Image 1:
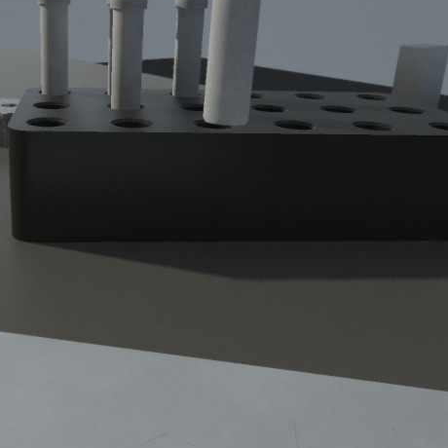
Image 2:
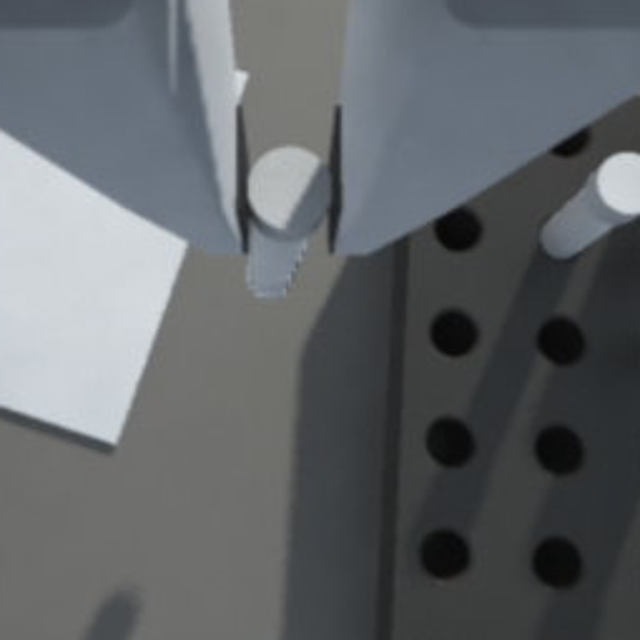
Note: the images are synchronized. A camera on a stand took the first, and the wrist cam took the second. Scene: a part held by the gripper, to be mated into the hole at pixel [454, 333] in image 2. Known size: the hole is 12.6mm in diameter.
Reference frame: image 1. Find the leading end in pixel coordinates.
(225, 122)
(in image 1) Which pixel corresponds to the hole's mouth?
(214, 123)
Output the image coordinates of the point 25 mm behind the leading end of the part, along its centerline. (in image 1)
(234, 21)
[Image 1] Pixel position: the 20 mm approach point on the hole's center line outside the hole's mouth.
(218, 66)
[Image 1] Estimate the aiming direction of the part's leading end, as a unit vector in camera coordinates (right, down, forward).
[-0.05, 0.96, 0.26]
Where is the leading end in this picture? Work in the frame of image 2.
(269, 278)
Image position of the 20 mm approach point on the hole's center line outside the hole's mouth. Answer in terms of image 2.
(469, 322)
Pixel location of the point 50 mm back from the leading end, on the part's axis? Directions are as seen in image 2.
(279, 234)
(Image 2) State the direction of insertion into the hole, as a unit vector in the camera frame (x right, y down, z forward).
[0.00, 0.16, 0.99]
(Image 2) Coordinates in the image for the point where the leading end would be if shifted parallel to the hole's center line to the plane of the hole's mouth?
(270, 287)
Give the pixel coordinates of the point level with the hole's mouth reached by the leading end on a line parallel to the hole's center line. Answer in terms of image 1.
(221, 166)
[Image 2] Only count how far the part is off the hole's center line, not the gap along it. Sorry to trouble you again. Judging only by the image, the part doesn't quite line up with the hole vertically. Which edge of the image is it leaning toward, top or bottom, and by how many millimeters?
Top, 12.6 mm
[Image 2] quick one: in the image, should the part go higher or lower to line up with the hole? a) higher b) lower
b
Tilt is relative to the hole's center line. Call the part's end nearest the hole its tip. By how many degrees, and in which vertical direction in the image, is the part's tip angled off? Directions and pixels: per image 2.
1.6° up
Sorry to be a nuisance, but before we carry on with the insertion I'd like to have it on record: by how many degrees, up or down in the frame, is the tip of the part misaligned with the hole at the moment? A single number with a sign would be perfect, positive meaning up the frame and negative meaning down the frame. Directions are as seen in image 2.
+1.6°
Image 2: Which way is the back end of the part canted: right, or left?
It's canted right.
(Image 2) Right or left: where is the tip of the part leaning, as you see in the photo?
left
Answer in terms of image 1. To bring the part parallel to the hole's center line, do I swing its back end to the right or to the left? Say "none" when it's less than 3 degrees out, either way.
none
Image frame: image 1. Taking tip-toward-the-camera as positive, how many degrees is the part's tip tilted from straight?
3.9 degrees
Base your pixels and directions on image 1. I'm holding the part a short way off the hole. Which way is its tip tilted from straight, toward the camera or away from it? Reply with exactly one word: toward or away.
toward
